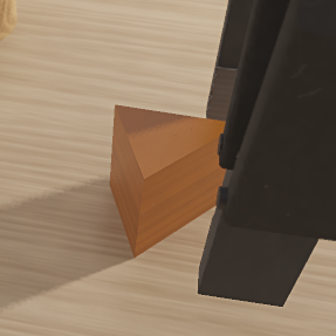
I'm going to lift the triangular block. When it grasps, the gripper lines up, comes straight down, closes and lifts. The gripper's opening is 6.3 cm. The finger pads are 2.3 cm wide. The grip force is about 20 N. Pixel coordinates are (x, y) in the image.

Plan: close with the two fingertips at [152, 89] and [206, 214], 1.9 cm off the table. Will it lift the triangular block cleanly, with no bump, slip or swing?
Yes
